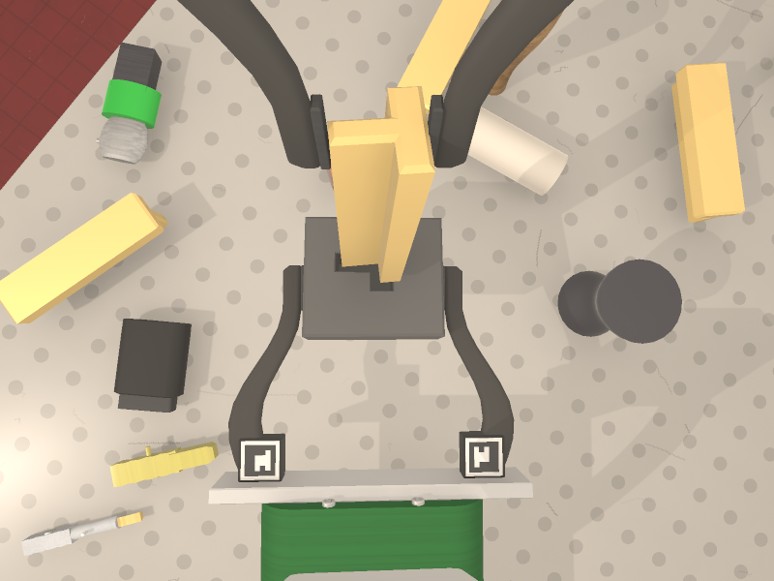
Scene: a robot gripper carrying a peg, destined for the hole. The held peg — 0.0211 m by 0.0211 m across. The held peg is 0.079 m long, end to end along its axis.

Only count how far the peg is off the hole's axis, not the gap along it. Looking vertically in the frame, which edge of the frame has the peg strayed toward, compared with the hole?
The top edge
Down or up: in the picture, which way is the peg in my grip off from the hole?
up
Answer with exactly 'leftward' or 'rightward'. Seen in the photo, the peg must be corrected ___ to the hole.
leftward
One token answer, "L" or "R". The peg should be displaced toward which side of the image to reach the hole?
L
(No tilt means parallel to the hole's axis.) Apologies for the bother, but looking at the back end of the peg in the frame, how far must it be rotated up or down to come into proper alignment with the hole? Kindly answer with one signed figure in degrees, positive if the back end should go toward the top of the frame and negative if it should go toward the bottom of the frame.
-6°
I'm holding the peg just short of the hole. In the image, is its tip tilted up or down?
Down
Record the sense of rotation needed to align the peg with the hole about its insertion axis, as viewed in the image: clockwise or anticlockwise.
clockwise
